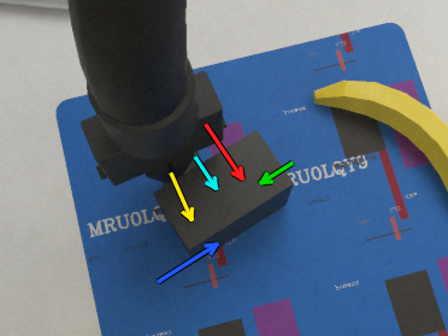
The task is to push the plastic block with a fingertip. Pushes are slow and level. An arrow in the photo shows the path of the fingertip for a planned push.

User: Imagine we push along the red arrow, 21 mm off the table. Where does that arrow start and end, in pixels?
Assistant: From (206, 125) to (242, 178)

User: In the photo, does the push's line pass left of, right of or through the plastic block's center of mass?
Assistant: Right of it

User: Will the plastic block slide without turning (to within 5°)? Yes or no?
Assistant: No
